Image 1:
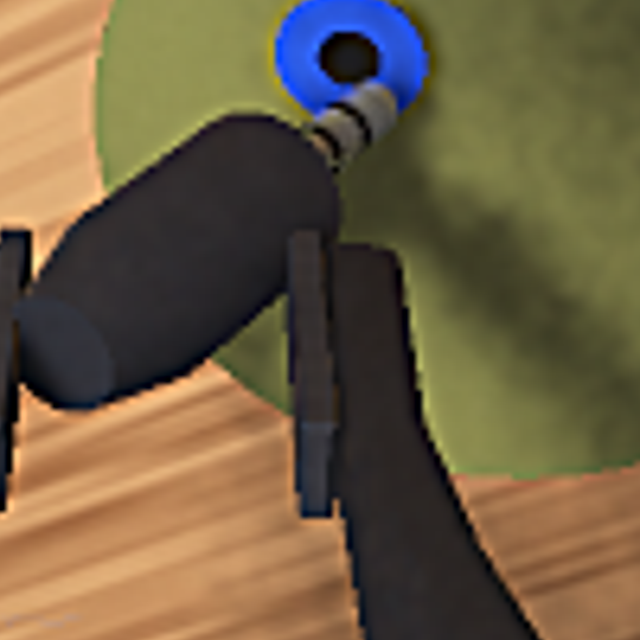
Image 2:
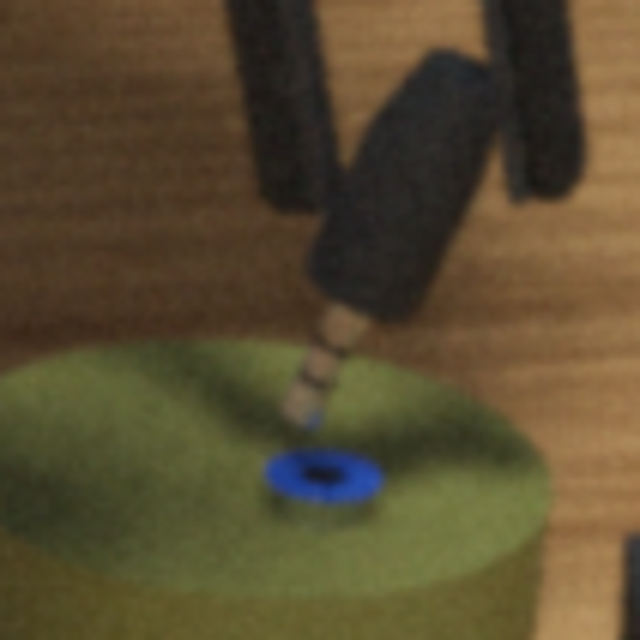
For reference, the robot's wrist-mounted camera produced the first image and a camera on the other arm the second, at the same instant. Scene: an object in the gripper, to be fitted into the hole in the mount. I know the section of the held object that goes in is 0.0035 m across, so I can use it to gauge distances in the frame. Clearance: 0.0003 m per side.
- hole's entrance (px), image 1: (349, 59)
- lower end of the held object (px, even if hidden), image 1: (377, 103)
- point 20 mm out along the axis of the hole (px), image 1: (291, 227)
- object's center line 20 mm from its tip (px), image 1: (209, 236)
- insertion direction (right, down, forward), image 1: [0.22, -0.50, 0.84]
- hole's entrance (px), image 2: (323, 476)
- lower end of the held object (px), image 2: (298, 418)
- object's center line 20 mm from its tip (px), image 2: (391, 224)
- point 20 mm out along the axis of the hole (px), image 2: (342, 254)
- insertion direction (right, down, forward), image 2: [-0.07, 0.92, 0.39]
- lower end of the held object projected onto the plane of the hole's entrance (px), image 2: (294, 469)
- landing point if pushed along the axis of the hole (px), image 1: (389, 66)

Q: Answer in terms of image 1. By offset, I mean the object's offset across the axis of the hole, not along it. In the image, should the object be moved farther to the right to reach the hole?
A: No

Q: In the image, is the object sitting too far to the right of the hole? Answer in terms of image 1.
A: Yes

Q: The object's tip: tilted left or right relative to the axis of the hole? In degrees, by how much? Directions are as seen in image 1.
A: 19 deg right

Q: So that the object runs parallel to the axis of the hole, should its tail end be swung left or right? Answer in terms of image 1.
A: right
